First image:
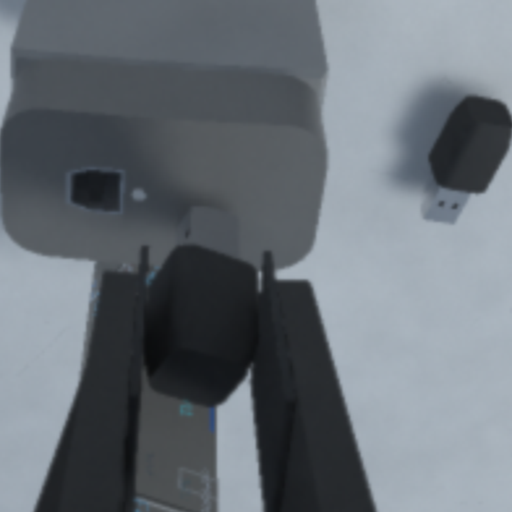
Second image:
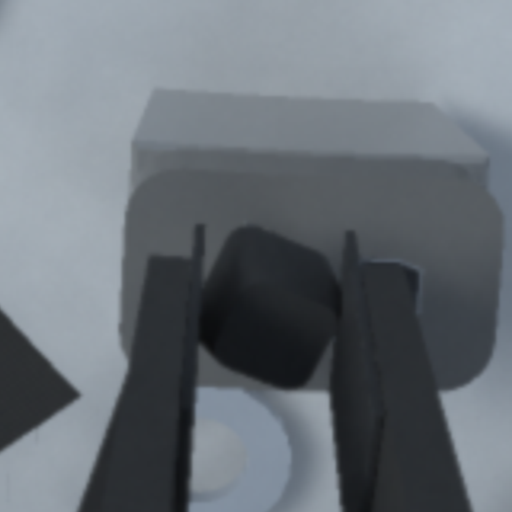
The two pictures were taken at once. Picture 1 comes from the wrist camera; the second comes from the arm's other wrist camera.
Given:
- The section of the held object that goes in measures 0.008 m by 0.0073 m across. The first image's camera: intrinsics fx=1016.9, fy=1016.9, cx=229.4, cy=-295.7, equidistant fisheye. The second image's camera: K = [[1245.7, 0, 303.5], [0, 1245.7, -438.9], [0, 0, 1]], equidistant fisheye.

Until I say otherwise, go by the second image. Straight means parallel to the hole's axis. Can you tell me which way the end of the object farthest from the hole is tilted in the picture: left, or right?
Right
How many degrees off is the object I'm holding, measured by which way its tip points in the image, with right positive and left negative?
-1.6°
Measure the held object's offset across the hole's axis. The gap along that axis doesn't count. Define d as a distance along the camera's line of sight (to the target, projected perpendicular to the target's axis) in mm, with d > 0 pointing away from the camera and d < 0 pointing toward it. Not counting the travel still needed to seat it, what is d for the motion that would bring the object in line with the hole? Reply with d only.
9.3
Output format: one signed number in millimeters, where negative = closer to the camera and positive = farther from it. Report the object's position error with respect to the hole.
-9.3
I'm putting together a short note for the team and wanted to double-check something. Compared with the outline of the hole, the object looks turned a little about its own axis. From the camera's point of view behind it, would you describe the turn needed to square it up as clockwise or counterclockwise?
Counterclockwise
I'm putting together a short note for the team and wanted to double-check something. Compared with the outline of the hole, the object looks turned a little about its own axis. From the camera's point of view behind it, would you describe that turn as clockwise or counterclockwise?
Clockwise
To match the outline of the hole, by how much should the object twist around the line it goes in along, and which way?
Anticlockwise, 21.6°.
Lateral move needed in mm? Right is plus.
14.7 mm
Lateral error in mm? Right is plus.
-14.7 mm
